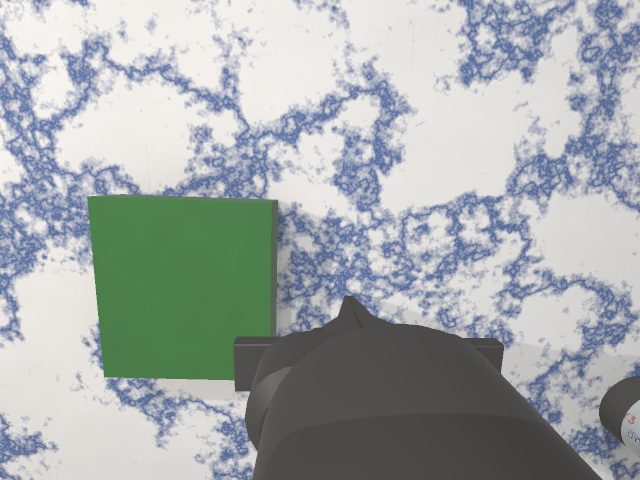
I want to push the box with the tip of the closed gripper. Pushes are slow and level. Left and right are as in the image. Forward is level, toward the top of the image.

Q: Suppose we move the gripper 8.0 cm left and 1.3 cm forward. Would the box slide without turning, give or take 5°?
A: No.
